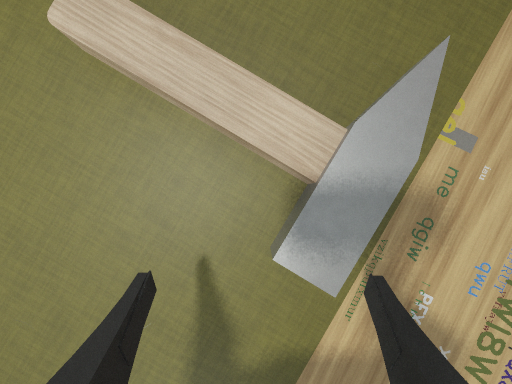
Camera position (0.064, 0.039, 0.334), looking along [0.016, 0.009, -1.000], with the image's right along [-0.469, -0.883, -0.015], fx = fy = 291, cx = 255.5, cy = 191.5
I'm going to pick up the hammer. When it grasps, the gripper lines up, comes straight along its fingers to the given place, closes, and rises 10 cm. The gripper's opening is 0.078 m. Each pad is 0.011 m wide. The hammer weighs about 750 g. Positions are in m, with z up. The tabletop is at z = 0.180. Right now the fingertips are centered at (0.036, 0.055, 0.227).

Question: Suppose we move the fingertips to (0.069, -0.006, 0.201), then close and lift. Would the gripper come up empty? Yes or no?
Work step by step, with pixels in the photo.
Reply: Open fingertips: (256, 138) and (428, 139)
Their height above the table: 0.021 m
Way in: a finger hits the hammer at (255, 146).
Answer: Yes

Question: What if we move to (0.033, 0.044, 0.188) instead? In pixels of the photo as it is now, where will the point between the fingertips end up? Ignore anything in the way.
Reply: (280, 252)

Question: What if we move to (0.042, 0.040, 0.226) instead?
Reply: (286, 248)

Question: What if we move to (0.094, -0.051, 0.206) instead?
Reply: (411, 37)
